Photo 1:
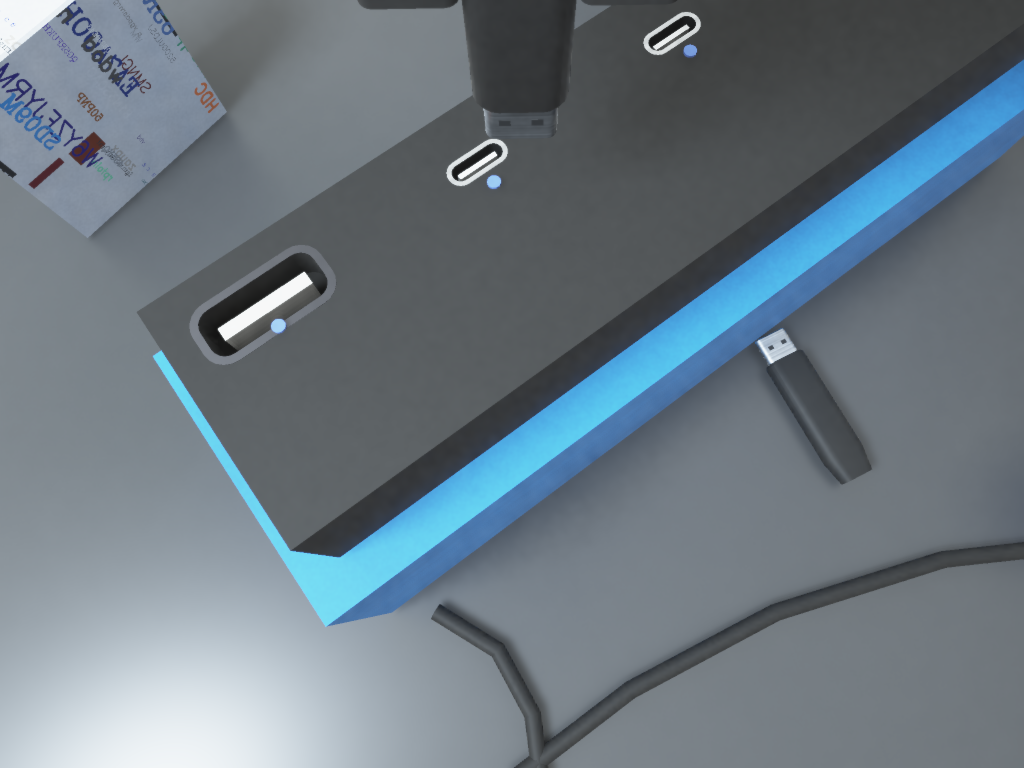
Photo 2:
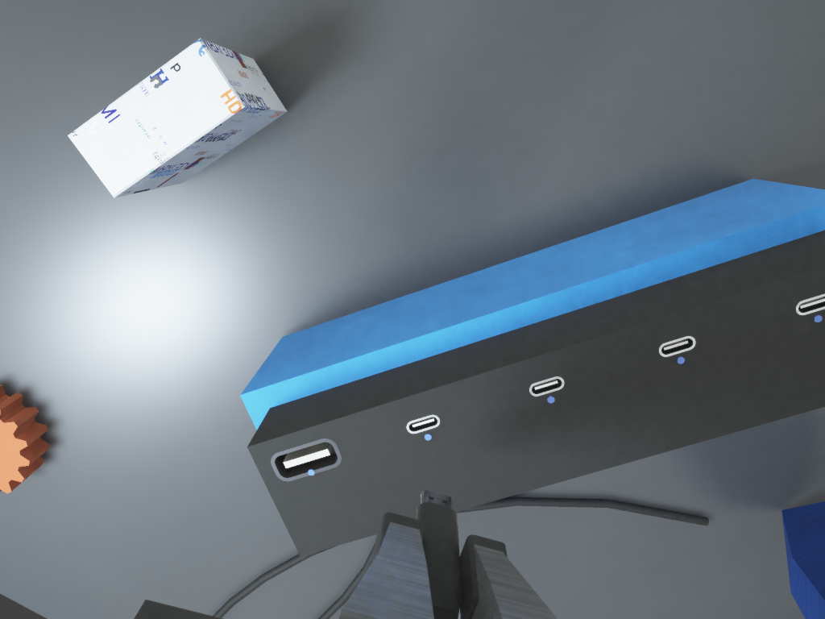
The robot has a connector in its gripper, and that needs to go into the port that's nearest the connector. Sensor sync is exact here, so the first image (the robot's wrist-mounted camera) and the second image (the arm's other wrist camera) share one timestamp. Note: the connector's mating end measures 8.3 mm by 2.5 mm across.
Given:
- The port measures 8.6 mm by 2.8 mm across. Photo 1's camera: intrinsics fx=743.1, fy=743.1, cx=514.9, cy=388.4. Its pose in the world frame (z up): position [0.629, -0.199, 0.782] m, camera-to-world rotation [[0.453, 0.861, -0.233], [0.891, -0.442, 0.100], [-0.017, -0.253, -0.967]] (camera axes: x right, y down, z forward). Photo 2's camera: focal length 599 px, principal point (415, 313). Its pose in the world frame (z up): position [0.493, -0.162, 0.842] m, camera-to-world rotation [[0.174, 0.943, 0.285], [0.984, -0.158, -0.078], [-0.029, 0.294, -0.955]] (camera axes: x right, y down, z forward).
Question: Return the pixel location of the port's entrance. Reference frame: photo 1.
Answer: (477, 162)
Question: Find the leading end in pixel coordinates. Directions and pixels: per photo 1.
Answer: (521, 130)
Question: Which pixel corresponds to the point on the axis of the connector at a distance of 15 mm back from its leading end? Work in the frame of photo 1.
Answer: (519, 39)
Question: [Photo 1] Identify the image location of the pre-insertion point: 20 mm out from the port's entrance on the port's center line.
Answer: (466, 71)
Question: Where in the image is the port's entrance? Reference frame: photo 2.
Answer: (423, 424)
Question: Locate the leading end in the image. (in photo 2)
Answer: (436, 496)
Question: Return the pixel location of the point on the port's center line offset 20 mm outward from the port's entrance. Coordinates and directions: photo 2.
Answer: (422, 460)
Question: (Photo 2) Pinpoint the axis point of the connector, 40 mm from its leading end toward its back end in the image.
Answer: (437, 615)
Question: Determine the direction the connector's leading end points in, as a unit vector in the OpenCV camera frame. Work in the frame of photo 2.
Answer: [0.03, -0.29, 0.96]
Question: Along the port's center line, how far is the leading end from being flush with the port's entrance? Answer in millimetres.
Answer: 20.6 mm
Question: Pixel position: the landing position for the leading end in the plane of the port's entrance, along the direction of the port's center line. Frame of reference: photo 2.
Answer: (436, 455)
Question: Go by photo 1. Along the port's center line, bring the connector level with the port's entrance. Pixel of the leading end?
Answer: (522, 215)
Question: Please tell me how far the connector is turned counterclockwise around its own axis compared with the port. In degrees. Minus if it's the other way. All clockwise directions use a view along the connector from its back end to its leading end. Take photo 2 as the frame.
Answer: -36
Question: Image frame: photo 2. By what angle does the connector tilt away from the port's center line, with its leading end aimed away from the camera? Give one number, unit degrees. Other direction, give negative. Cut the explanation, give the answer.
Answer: 0
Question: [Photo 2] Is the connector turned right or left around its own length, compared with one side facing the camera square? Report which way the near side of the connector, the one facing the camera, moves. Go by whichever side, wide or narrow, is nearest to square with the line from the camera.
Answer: right
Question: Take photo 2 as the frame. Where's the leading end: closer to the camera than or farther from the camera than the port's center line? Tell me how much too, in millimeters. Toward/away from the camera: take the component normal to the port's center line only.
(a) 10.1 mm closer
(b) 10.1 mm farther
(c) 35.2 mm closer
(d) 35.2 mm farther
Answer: b
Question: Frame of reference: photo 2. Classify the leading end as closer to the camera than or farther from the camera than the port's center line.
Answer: farther
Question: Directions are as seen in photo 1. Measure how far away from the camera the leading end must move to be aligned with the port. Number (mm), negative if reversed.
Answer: +9.0
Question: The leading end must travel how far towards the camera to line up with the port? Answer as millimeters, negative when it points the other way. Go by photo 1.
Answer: -9.0
